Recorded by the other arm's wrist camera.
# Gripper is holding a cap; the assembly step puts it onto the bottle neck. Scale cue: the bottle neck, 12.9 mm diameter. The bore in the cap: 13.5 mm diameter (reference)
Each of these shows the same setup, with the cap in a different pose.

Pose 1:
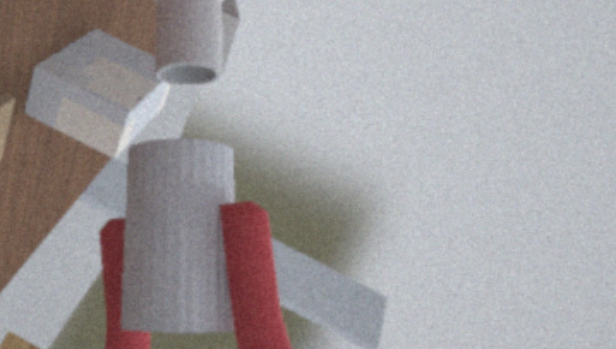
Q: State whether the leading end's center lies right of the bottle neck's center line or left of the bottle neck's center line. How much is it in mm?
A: left, 1 mm

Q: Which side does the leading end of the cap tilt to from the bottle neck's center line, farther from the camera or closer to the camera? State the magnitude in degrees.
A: 0°

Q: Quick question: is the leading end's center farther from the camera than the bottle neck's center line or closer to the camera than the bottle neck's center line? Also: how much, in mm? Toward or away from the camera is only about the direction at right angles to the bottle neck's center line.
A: closer, 3 mm

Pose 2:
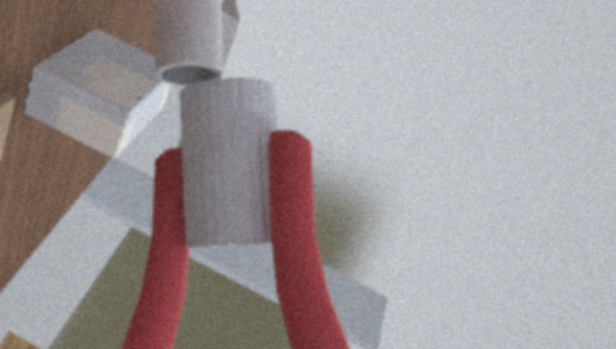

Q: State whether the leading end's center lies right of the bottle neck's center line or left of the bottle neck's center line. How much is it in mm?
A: right, 7 mm

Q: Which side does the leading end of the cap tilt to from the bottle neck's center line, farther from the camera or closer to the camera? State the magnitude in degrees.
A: closer, 4°

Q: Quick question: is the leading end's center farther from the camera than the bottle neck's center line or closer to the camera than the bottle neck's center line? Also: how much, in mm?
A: farther, 6 mm

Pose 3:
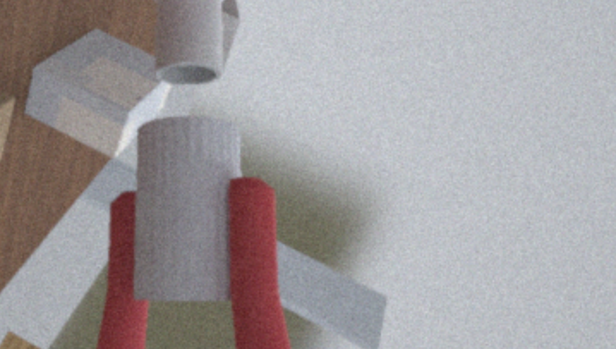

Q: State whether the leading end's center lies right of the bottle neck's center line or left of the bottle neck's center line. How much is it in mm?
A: 0 mm

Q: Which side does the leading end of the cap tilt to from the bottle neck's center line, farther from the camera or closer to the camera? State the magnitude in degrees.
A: 0°

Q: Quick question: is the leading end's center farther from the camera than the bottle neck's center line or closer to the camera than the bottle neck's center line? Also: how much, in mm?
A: 0 mm

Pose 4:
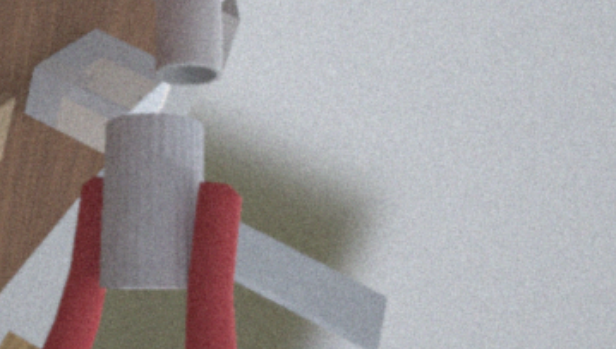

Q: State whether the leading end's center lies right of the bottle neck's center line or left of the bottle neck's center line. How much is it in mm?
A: left, 6 mm

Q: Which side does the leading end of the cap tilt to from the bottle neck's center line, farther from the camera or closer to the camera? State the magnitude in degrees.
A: 0°

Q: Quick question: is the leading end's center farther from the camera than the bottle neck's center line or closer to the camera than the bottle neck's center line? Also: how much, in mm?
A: farther, 5 mm

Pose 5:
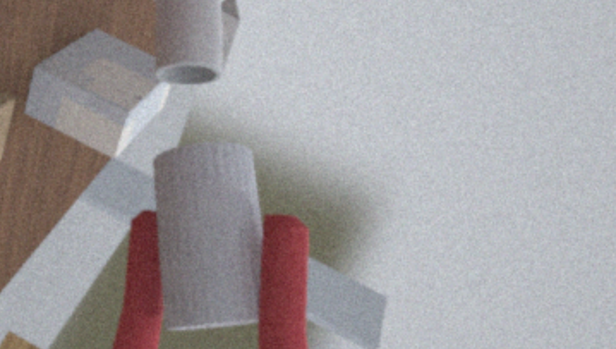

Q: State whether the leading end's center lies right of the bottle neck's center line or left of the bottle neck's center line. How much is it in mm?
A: right, 3 mm

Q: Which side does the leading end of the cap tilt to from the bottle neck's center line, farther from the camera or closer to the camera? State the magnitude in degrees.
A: farther, 4°

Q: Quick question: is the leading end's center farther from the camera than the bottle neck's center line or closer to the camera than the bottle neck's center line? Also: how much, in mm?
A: farther, 4 mm

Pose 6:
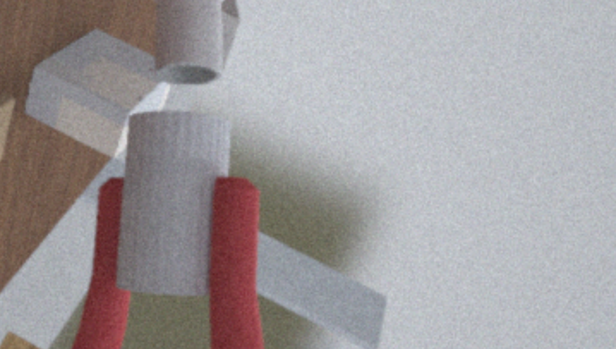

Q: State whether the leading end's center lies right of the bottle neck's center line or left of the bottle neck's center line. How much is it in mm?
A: left, 2 mm

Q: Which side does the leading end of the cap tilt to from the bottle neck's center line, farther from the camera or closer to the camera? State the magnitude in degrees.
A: closer, 6°

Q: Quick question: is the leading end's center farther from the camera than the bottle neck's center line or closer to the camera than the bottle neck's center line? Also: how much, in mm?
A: closer, 1 mm

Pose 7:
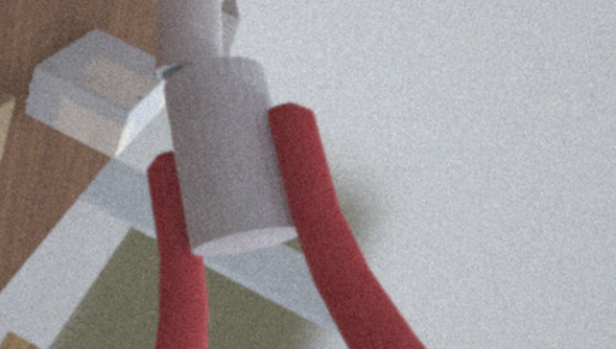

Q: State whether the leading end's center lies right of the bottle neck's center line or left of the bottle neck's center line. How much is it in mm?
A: right, 5 mm

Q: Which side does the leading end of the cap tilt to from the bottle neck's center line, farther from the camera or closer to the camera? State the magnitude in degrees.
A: farther, 6°

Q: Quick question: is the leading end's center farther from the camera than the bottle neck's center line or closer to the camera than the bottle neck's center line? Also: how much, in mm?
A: closer, 3 mm

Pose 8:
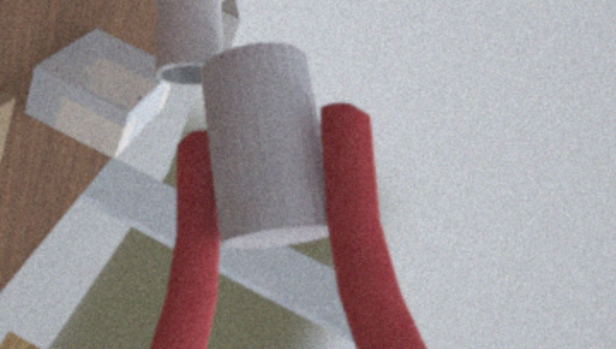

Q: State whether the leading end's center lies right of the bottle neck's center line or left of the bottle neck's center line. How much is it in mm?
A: right, 12 mm

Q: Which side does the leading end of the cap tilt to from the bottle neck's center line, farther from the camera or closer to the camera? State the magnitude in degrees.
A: farther, 4°

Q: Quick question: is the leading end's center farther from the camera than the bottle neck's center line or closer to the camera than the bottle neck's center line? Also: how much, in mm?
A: closer, 8 mm
